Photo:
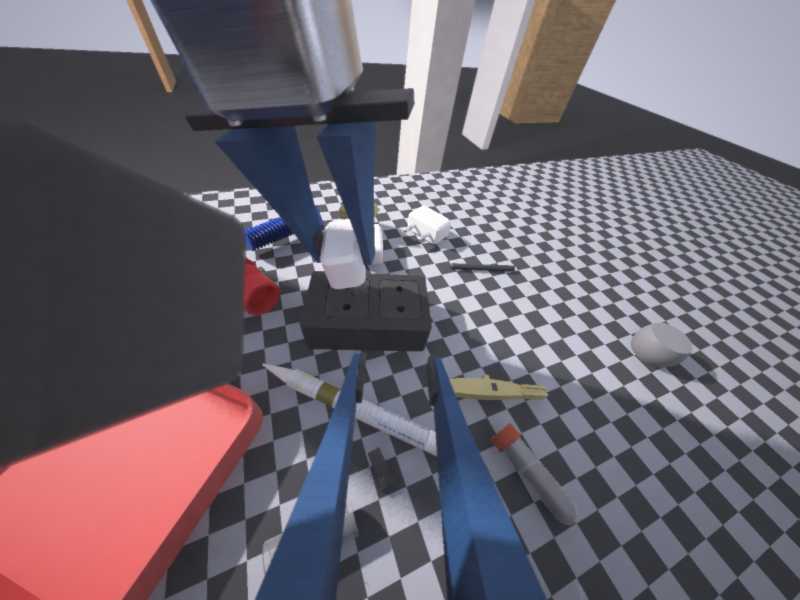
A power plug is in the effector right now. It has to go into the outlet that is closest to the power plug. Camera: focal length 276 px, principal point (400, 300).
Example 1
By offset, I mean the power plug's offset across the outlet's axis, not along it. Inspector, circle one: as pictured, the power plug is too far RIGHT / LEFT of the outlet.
Right
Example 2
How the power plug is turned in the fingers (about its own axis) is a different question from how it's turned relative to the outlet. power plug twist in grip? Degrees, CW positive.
-15°
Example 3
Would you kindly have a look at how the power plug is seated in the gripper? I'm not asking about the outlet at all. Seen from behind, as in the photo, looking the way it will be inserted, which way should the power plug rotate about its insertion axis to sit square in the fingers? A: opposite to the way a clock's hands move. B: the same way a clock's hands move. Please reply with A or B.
B
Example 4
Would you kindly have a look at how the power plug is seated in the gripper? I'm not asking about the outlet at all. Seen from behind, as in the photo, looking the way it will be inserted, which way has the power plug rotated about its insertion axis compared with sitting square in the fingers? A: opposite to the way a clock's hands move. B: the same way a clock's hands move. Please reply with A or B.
A
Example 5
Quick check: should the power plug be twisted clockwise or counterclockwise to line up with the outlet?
clockwise
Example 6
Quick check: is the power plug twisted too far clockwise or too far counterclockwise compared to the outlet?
counterclockwise
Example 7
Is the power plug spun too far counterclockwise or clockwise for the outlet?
Counterclockwise
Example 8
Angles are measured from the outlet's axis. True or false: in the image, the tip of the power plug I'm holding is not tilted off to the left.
True
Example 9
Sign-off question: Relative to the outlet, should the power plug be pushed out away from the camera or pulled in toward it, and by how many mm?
In toward the camera, 3.7 mm
